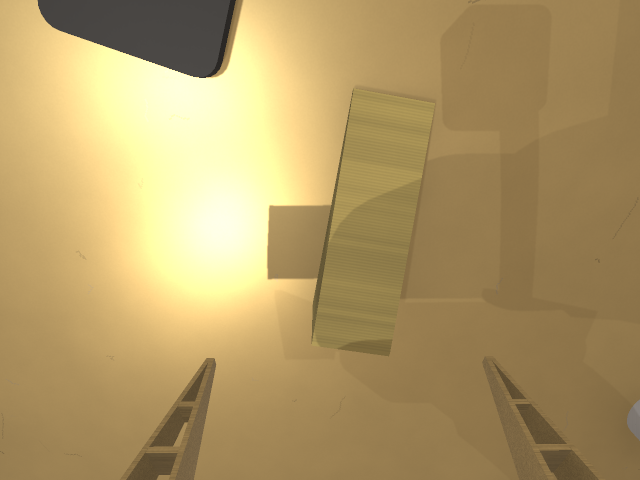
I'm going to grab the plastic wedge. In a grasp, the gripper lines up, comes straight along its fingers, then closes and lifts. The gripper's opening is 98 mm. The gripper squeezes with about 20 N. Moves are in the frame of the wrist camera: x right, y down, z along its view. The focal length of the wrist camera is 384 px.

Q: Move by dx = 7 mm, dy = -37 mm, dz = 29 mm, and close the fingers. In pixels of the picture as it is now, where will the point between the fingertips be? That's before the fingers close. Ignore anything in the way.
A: (361, 256)

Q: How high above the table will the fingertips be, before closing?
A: 14 mm

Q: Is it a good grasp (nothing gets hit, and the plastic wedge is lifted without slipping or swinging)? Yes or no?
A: Yes
